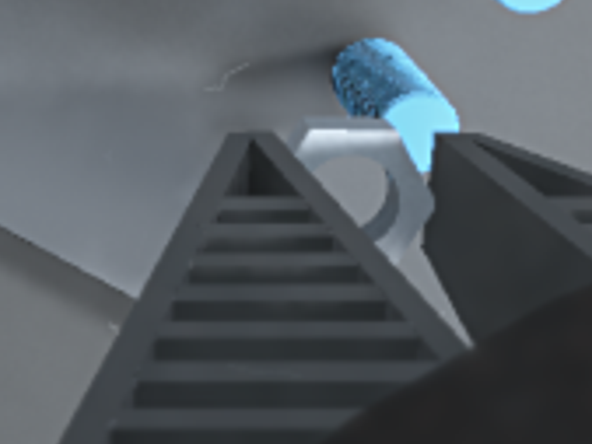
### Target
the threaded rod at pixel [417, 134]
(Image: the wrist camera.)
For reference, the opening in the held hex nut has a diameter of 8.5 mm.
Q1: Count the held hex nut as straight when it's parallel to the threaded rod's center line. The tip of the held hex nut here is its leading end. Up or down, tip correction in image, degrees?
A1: Up 9°

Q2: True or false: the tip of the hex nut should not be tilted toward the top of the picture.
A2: False

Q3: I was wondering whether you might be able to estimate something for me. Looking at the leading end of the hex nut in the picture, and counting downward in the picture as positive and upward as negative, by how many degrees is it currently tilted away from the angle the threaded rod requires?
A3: +9°

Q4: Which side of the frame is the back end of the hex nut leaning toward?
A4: Left

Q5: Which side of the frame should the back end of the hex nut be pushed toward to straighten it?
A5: Right

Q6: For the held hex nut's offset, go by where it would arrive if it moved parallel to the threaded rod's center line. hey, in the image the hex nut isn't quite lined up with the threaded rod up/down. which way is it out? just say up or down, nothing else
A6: down

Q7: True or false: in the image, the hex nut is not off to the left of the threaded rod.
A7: False

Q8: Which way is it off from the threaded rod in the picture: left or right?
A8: Left

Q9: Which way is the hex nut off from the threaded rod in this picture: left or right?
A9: left
